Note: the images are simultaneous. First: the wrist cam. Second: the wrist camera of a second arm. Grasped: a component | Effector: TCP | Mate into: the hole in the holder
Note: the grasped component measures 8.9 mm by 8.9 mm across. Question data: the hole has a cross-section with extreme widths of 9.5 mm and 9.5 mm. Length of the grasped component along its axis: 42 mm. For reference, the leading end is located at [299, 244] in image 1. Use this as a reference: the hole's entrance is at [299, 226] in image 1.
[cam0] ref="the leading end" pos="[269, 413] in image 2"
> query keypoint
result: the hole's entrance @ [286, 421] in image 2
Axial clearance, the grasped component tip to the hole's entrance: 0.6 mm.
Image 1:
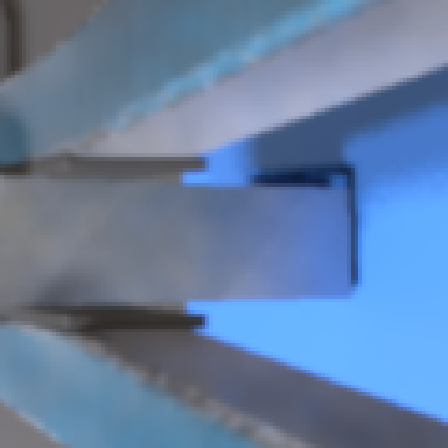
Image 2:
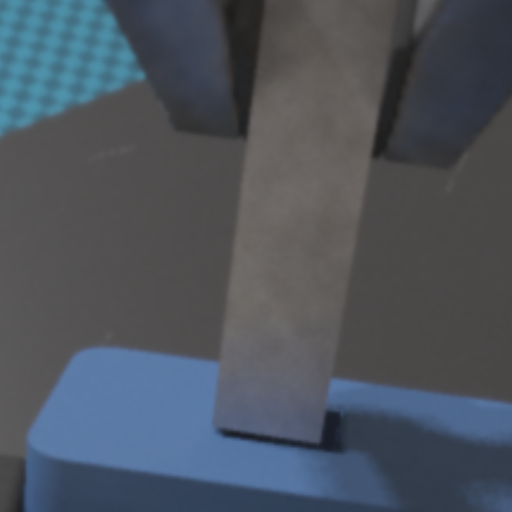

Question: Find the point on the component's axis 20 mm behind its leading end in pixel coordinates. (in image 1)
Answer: [134, 243]

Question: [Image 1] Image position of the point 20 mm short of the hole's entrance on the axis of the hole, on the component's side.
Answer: [132, 224]

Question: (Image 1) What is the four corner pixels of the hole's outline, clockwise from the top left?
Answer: [248, 174], [350, 165], [354, 281], [252, 282]

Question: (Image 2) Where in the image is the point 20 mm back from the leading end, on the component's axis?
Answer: [305, 174]

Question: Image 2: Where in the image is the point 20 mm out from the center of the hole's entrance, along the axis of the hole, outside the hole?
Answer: [323, 184]

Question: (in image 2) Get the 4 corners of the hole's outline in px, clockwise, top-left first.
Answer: [235, 392], [341, 407], [342, 452], [226, 435]

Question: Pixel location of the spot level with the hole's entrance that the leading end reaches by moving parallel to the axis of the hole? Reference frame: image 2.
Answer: [268, 420]

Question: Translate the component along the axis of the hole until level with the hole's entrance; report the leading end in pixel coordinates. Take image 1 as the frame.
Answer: [304, 244]
